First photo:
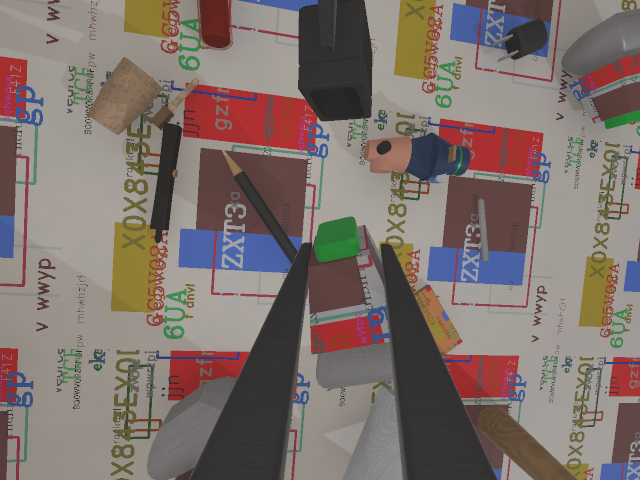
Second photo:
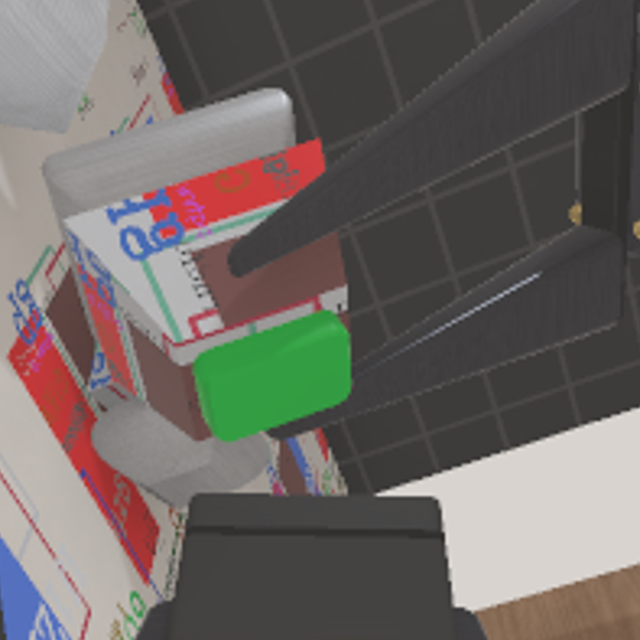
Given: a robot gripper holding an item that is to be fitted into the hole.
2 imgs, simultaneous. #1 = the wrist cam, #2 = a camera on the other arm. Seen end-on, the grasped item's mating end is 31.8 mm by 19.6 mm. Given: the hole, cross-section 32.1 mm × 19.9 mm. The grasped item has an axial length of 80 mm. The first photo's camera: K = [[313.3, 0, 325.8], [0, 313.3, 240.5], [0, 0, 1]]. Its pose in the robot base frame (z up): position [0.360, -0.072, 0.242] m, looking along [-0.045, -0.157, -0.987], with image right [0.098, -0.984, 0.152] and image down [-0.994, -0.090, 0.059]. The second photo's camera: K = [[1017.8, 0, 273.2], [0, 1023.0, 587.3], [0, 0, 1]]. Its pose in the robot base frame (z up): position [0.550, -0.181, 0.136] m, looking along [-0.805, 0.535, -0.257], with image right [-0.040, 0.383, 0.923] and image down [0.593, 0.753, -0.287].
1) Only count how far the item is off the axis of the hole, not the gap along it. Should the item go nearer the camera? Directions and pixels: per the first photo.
Yes
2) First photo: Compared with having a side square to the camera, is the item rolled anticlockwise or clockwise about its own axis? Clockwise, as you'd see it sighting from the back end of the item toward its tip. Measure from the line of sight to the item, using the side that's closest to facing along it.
anticlockwise
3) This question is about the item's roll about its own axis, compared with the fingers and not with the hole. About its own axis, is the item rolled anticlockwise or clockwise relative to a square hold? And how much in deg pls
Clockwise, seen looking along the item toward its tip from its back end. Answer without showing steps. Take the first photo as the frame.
0 degrees
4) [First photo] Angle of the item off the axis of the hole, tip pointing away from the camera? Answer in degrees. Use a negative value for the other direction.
-22
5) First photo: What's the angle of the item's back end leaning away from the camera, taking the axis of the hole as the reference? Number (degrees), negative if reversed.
22
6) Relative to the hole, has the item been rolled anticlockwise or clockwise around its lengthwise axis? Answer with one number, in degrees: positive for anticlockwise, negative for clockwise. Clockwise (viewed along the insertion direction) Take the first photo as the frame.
-7
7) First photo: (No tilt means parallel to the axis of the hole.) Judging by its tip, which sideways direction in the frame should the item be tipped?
Right
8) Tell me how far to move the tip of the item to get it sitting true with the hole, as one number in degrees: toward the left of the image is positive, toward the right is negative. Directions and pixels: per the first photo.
-15°
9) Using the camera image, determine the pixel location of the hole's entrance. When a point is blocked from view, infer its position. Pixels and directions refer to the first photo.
(338, 104)
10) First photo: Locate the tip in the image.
(335, 230)
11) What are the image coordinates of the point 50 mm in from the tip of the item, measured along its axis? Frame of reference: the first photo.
(358, 315)
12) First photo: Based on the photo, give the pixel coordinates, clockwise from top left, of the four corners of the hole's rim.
(306, 90), (355, 86), (364, 116), (325, 119)
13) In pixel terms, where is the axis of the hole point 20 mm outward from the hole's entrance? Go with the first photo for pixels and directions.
(338, 149)
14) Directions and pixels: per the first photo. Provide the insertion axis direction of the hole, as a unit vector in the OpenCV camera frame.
[0.01, -1.00, -0.02]
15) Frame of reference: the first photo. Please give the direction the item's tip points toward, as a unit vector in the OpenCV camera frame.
[-0.26, -0.89, -0.37]
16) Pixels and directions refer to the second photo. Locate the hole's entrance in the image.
(313, 559)
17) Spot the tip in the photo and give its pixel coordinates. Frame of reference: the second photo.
(282, 390)
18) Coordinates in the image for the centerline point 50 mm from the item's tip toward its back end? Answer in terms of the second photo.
(202, 254)
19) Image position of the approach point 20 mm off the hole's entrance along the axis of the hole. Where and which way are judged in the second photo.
(314, 485)
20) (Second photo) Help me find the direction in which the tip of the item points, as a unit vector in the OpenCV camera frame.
[0.36, 0.74, -0.57]
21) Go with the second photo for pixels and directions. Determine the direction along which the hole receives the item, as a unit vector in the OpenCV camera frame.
[-0.04, 0.66, -0.75]
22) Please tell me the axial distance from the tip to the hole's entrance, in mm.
55.9 mm
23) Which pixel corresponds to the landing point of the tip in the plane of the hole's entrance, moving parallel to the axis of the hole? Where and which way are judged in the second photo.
(270, 569)
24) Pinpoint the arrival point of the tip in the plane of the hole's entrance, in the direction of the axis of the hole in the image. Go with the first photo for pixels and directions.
(336, 111)
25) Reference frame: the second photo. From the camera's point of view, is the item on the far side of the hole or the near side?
The far side
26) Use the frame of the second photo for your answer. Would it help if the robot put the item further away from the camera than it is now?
No
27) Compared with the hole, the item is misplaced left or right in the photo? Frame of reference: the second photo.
Left
